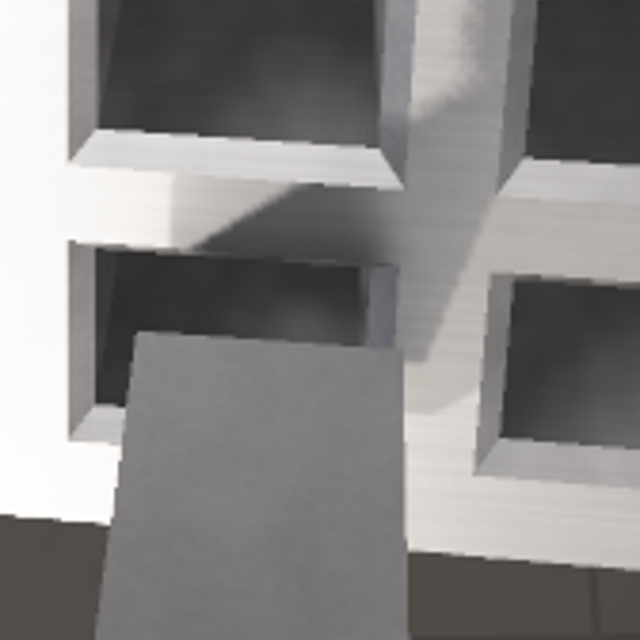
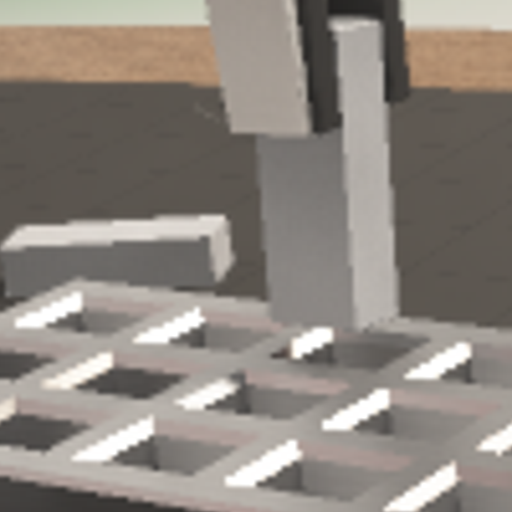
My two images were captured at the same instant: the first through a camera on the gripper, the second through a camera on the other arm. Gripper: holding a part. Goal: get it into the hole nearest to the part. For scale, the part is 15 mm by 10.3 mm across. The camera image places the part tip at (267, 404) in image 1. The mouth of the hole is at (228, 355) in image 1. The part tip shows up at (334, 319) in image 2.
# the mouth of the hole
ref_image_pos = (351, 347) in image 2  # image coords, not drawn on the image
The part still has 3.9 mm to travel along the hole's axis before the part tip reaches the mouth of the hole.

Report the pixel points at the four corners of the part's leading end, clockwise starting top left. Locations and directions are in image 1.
(137, 326), (402, 345), (395, 480), (139, 460)
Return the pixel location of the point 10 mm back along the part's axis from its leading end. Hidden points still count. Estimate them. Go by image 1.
(259, 545)
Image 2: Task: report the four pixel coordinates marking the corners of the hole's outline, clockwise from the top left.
(281, 354), (330, 328), (421, 340), (373, 366)
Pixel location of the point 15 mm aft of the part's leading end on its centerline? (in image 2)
(327, 217)
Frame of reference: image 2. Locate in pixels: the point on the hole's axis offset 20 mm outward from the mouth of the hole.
(334, 213)
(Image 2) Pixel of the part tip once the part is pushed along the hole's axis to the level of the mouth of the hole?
(338, 345)
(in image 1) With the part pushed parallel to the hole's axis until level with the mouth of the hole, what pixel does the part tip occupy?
(269, 359)
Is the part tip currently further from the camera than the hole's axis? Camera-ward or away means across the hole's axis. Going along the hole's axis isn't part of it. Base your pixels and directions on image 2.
Yes
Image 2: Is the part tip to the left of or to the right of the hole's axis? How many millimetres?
2 mm left
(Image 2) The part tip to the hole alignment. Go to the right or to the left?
Right
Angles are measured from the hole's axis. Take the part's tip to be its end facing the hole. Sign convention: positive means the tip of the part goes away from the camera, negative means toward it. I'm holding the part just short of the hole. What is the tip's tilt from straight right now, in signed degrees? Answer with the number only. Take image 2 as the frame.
-3
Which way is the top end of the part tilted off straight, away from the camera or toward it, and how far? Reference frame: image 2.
Away from the camera, 3 degrees
